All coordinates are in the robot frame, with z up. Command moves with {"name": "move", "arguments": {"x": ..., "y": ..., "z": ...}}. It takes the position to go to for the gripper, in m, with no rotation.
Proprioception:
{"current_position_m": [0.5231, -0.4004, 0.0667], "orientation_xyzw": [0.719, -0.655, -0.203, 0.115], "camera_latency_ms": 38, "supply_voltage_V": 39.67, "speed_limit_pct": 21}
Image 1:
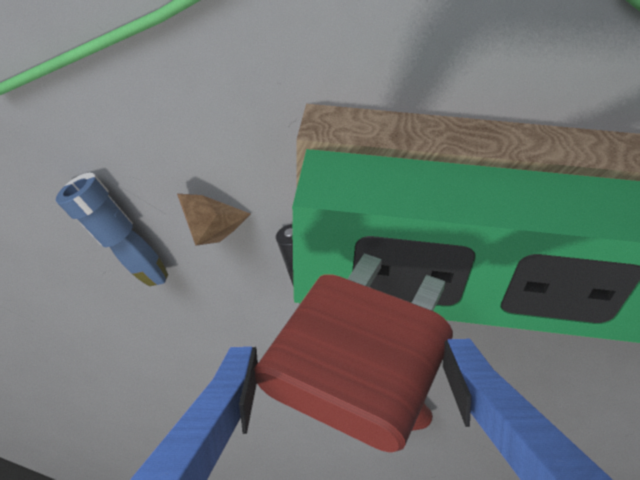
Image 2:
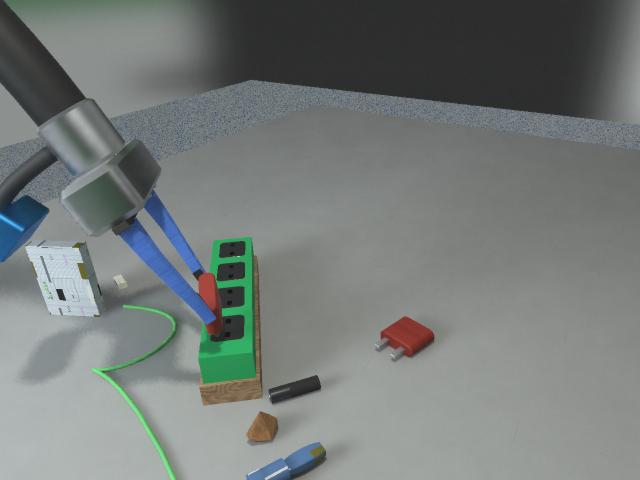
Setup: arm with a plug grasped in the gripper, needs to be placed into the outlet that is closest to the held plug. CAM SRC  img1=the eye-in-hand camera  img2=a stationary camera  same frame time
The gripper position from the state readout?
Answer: [0.5231, -0.4004, 0.0667]

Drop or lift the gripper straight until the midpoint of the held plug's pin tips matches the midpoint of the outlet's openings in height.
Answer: {"name": "move", "arguments": {"x": 0.5231, "y": -0.4004, "z": 0.0589}}
